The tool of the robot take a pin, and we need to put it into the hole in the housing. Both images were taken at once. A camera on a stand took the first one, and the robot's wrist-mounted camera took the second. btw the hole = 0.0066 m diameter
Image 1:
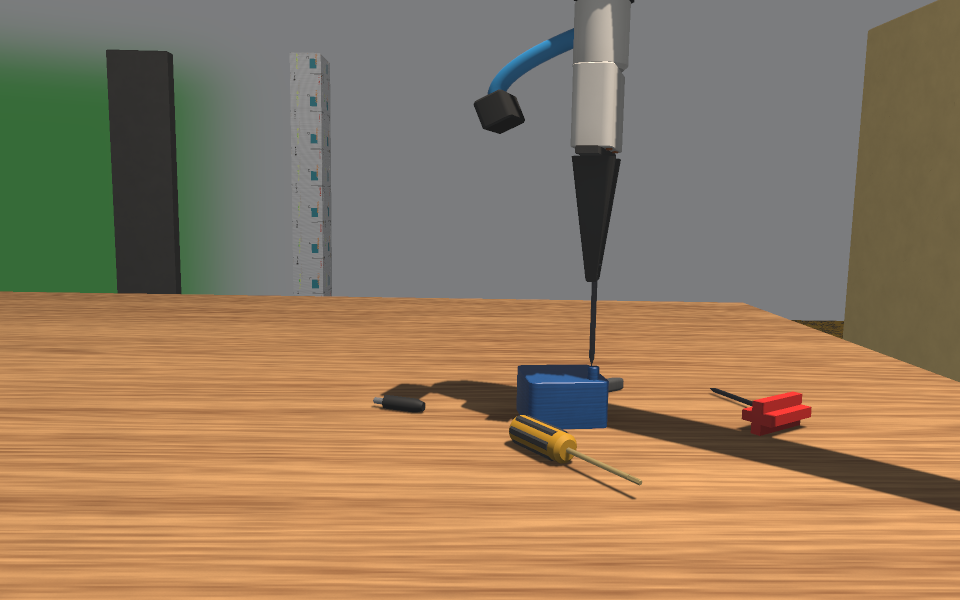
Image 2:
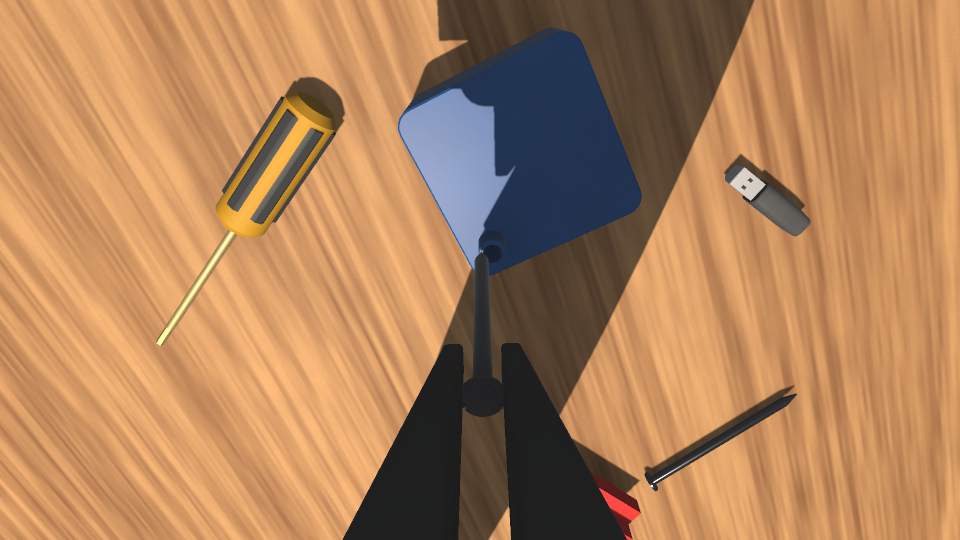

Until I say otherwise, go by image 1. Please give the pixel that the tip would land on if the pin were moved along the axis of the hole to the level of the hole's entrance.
(591, 367)
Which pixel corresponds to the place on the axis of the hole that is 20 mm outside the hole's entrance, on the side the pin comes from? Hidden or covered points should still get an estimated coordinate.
(594, 341)
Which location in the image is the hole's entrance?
(593, 366)
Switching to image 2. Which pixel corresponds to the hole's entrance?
(492, 253)
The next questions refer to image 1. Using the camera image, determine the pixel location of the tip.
(591, 365)
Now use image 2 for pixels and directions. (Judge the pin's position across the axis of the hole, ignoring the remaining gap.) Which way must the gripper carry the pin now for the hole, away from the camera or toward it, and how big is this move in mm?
Away from the camera, 1 mm.
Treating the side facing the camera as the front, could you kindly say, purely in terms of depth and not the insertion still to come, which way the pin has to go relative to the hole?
Toward the back
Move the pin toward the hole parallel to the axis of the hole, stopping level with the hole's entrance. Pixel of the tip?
(481, 251)
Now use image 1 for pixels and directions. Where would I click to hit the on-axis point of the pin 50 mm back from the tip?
(593, 303)
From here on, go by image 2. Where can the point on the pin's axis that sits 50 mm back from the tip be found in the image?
(482, 326)
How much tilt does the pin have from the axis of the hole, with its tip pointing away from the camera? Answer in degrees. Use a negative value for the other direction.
0
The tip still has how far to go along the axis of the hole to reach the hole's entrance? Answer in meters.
0.002 m
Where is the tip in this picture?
(481, 253)
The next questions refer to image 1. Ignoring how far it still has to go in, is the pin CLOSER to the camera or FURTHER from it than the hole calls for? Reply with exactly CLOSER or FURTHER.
CLOSER
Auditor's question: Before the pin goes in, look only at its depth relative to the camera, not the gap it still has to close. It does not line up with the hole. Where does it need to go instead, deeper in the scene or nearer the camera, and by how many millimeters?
Deeper in the scene, 4 mm
